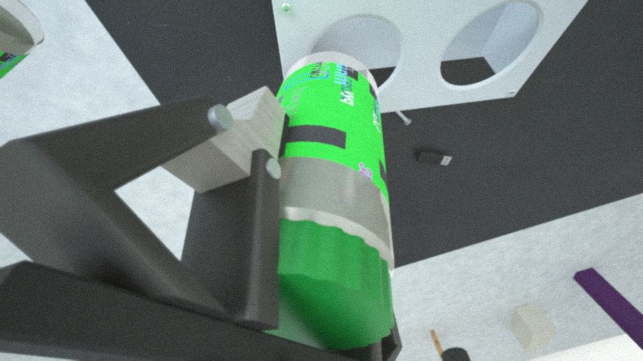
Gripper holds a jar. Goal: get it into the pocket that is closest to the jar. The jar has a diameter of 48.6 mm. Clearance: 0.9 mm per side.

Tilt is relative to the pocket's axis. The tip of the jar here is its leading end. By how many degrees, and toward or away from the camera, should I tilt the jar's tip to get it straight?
19 degrees, toward the camera.
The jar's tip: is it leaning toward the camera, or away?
away
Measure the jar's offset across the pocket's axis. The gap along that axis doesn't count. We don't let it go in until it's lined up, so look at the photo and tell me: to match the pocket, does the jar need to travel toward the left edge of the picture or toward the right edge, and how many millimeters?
Toward the right edge, 17 mm
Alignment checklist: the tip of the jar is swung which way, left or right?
right
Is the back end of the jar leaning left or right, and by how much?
Left, 9°
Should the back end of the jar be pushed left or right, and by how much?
Right, 9°
